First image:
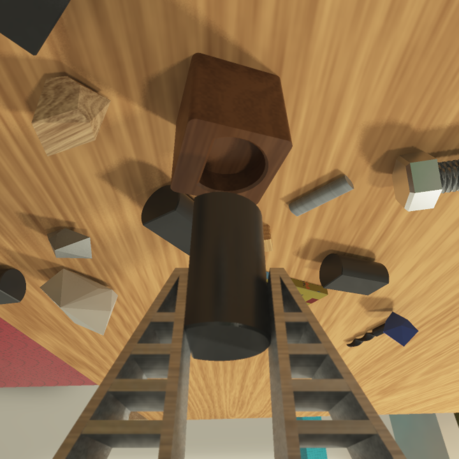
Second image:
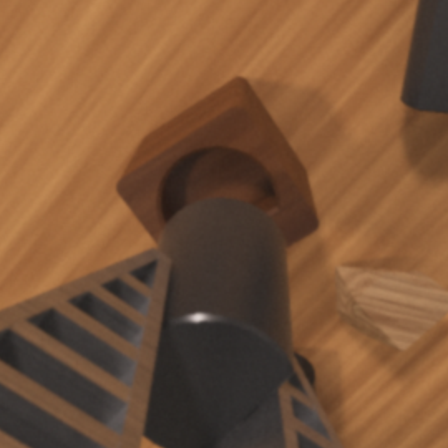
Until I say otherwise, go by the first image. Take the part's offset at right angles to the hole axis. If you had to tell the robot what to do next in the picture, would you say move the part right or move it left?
I'd say move it right.
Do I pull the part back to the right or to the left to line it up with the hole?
right
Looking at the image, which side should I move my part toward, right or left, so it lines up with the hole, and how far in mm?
Right, 2.8 mm
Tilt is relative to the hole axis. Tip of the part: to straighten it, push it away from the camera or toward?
Toward
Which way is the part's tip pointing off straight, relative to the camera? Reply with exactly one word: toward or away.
away
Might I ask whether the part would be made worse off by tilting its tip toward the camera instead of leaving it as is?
No
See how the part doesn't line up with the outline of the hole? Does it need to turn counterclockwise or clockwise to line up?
clockwise
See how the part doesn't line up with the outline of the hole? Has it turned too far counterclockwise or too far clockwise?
counterclockwise
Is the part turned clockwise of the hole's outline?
No.
